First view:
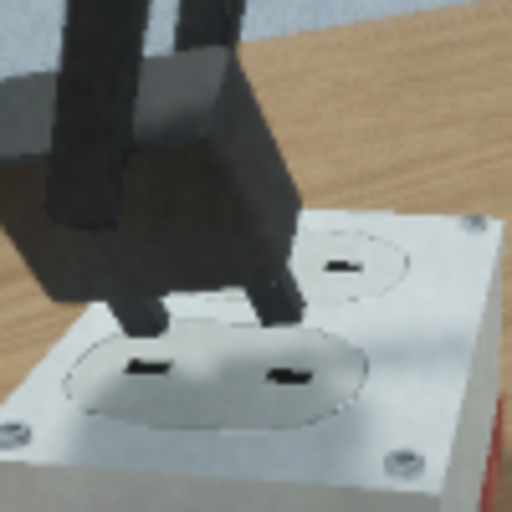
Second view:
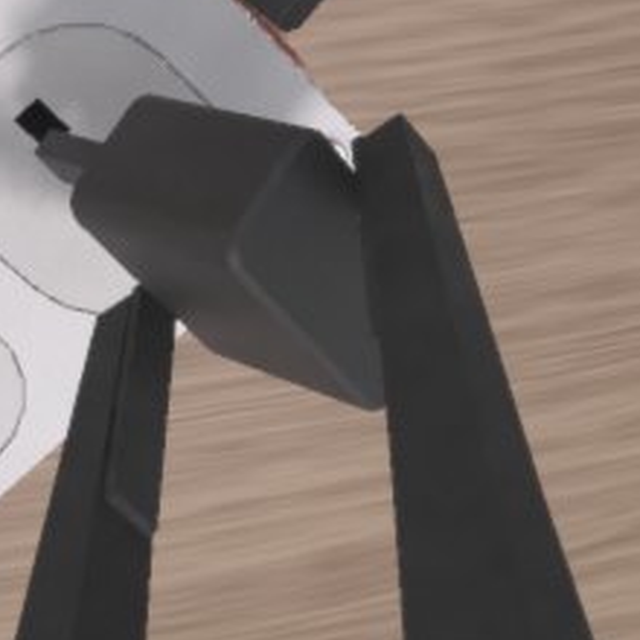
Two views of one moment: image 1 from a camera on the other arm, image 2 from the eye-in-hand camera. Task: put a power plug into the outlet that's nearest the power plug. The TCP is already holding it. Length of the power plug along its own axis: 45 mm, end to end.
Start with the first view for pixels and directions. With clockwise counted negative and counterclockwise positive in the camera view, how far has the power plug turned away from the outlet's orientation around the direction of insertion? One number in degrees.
-2°

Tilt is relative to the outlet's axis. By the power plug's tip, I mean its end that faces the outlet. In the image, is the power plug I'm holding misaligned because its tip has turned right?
Yes

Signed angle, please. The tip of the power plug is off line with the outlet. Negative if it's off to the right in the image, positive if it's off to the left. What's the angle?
-19°

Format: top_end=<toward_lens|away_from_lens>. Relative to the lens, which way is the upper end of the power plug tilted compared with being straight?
top_end=toward_lens

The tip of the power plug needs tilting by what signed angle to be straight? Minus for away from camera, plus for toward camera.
+23°

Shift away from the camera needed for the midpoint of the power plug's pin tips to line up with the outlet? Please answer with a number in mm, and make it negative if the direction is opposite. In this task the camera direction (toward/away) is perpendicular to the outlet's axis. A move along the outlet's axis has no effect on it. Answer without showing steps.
-0.9
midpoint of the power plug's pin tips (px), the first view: (217, 323)
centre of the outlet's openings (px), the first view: (218, 371)
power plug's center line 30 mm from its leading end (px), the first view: (140, 185)
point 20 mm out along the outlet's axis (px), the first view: (212, 249)
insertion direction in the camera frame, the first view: [-0.01, 0.94, 0.33]
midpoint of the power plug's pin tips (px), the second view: (102, 203)
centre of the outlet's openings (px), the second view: (96, 175)
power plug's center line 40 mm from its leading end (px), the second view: (317, 269)
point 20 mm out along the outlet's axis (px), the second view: (125, 239)
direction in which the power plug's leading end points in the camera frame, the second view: [-0.69, -0.12, 0.71]
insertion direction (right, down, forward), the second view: [-0.28, -0.33, 0.90]
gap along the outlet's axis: 7.6 mm
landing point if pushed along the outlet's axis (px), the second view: (92, 180)
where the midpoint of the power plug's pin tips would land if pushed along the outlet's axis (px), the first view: (219, 368)
